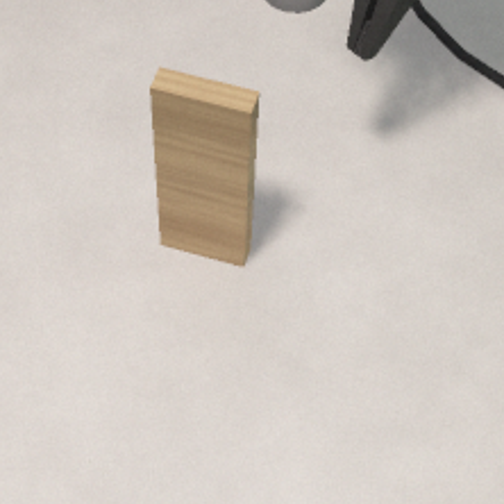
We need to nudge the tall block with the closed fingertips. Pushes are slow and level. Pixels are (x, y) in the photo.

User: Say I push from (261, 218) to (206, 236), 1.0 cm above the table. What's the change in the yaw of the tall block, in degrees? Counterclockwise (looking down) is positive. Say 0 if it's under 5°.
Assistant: -28
